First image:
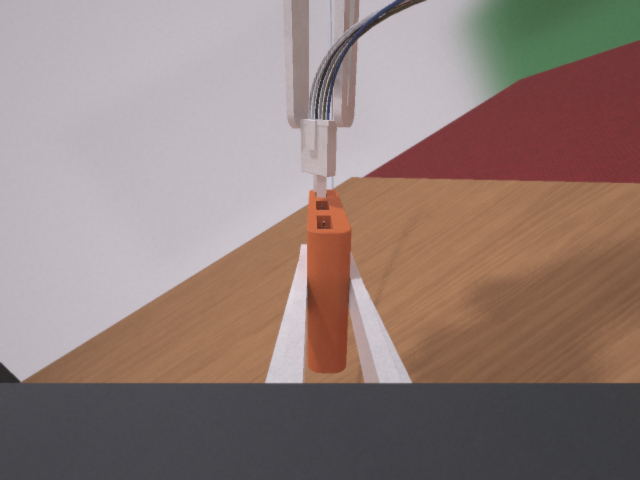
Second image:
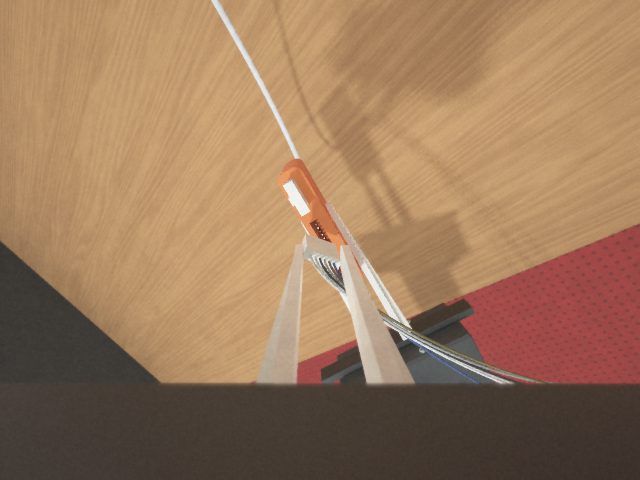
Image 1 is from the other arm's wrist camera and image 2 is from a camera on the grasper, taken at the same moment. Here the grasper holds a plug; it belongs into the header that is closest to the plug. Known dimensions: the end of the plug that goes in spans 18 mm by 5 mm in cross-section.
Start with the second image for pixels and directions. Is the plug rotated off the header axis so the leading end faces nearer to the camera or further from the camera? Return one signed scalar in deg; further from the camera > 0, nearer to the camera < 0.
-3

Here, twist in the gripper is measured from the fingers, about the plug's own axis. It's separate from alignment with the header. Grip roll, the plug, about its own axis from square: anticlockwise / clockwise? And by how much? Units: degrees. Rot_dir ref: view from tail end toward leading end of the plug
clockwise, 21 deg

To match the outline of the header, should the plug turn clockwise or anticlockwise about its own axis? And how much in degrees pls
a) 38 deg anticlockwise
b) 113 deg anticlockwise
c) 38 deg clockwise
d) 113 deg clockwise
c

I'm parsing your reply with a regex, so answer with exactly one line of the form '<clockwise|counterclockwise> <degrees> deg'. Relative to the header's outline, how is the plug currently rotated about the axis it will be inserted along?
counterclockwise 38 deg

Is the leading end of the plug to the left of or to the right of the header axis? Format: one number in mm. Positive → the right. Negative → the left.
-2.1
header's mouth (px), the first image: [322, 205]
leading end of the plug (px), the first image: [317, 173]
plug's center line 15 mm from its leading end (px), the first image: [318, 138]
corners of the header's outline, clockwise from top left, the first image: [315, 201], [327, 201], [329, 210], [316, 210]
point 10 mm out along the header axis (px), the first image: [322, 183]
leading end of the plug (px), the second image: [318, 242]
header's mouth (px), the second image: [321, 233]
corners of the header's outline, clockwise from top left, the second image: [309, 223], [317, 218], [332, 244], [324, 248]
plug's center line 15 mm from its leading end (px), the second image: [321, 253]
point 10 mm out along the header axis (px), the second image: [322, 239]
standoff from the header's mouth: 14.3 mm
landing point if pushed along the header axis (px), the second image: [317, 234]
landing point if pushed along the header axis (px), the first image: [317, 205]

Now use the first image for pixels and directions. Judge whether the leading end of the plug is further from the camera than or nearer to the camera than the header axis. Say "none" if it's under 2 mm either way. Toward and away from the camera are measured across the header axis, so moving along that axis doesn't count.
none
